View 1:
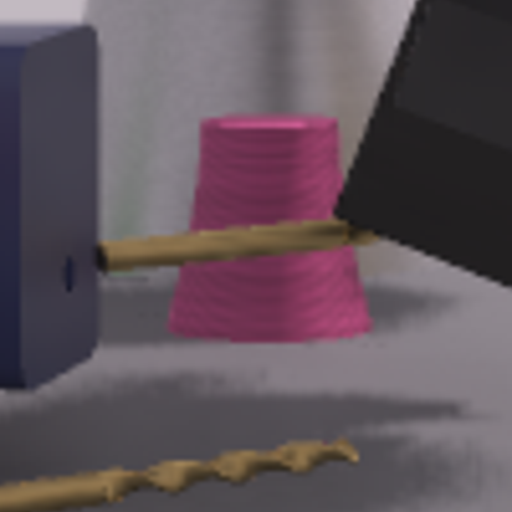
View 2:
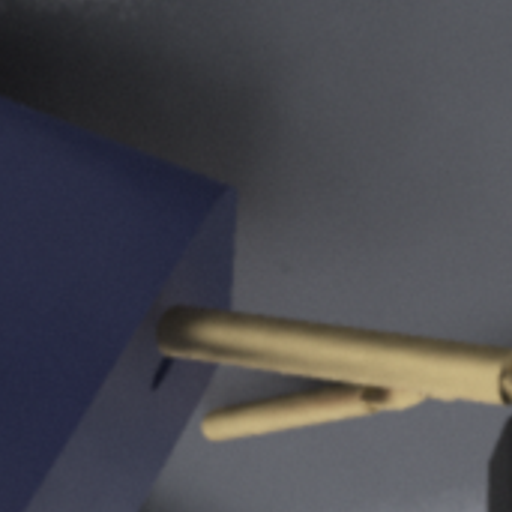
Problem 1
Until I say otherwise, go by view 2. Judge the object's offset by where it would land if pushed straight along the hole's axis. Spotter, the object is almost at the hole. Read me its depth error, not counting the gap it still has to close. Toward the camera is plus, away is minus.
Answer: +7.9 mm

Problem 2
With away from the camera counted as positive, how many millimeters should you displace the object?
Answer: 7.9 mm

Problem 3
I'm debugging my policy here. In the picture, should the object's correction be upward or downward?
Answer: Downward

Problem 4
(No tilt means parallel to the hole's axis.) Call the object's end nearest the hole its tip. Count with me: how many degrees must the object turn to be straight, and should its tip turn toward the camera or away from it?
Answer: 33 degrees, toward the camera.

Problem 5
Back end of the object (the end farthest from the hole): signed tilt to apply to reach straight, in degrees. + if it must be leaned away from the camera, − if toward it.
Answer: 33°

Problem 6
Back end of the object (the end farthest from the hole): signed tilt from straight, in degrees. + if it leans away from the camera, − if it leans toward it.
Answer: -33°

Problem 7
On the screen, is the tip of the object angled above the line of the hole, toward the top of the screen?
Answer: No

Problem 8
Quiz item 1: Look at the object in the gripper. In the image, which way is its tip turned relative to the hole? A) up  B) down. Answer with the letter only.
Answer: B

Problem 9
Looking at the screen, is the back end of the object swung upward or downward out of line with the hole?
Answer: upward
